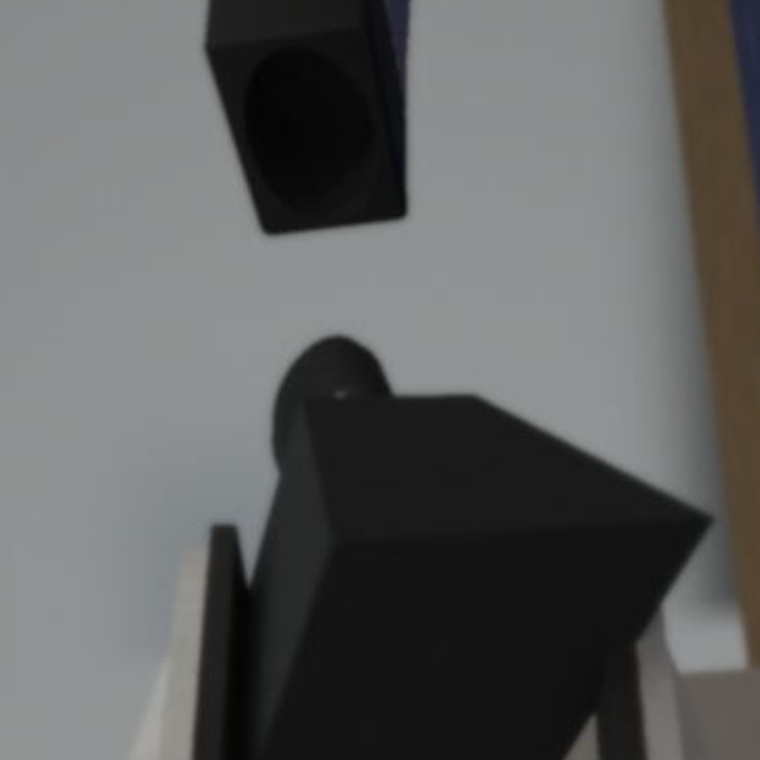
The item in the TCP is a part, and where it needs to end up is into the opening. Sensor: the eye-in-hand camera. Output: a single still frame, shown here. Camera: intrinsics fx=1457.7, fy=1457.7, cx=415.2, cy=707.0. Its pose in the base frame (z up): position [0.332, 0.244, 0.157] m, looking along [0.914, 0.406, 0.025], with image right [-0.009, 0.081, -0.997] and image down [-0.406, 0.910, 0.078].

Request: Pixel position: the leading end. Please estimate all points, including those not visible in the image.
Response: (320, 397)
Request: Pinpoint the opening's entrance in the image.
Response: (311, 139)
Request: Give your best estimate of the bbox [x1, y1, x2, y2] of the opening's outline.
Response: [243, 46, 377, 220]
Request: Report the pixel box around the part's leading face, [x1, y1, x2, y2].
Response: [272, 335, 367, 454]
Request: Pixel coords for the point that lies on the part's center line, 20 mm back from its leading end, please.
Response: (389, 572)
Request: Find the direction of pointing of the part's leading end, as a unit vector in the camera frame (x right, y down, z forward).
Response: [-0.31, -0.81, 0.50]
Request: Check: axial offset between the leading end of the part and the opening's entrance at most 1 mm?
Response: No
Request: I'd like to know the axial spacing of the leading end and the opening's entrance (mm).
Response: 13 mm
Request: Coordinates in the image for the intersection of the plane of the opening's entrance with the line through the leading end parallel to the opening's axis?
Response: (323, 286)
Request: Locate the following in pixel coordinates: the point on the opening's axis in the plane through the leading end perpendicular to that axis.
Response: (307, 256)
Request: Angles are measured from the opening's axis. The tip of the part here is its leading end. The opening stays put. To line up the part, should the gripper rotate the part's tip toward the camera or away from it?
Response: Rotate the tip 4° toward the camera.
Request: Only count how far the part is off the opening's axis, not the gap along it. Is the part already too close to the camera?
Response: No
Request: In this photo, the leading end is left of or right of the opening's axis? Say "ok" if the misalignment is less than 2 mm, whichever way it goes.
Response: ok
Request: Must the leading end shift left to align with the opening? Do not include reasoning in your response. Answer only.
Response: Yes
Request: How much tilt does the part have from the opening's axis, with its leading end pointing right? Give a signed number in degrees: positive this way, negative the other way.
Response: -17
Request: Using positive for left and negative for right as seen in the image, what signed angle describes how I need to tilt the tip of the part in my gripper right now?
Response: -17°
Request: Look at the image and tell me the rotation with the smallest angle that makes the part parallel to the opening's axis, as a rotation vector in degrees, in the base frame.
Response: [11, 14, -2]
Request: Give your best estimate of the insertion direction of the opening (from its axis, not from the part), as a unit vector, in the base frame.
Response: [0.80, -0.60, -0.05]
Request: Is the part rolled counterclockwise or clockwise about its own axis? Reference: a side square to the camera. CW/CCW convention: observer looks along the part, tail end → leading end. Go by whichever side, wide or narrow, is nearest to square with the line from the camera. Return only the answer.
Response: Clockwise
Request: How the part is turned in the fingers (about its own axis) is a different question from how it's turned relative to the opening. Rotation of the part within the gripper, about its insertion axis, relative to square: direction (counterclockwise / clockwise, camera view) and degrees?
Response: clockwise, 17°
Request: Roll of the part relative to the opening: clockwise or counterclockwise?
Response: Clockwise
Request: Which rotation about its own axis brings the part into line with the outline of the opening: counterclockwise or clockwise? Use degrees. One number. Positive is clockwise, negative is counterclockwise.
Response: -25
